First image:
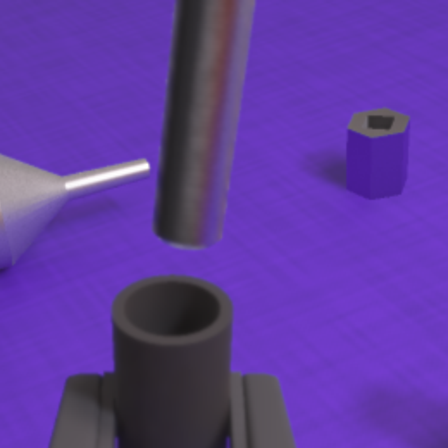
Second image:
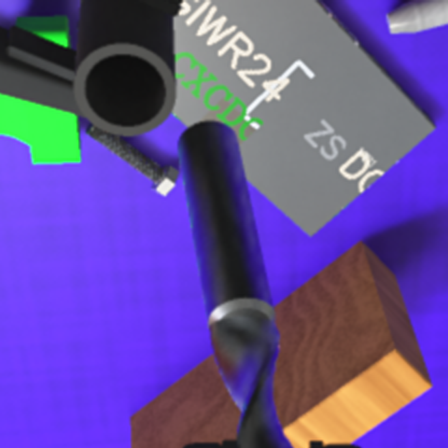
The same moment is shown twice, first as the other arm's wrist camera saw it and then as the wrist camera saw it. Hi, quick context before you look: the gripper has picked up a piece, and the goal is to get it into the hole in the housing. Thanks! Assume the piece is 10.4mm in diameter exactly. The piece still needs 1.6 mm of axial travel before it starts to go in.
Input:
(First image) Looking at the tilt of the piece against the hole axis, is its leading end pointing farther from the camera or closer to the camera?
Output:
closer

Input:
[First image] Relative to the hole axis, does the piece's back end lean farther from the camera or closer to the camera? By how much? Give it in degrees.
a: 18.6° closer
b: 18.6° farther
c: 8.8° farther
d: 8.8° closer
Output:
c

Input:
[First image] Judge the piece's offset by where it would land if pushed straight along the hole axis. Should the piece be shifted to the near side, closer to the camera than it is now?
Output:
Yes

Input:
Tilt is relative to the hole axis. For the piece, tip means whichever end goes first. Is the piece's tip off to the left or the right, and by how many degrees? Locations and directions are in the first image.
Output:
The left, 6.1°

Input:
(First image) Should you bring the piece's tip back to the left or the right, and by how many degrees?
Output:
The right, 6.1°

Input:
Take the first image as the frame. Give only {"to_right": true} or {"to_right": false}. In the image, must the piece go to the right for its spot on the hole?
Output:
{"to_right": false}
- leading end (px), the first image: (186, 238)
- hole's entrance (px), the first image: (172, 308)
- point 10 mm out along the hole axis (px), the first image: (172, 244)
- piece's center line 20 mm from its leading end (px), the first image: (202, 102)
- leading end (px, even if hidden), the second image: (206, 140)
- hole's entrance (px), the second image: (125, 91)
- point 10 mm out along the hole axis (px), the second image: (124, 123)
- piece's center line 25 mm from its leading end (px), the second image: (227, 247)
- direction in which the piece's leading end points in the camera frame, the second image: [-0.18, -0.82, 0.54]
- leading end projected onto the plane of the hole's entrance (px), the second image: (206, 135)
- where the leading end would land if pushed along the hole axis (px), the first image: (185, 247)

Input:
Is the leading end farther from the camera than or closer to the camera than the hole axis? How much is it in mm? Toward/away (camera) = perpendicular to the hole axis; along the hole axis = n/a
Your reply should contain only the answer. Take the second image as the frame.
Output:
8 mm farther

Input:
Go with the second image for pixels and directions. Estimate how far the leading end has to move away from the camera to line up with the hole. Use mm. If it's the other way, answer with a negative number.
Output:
-8
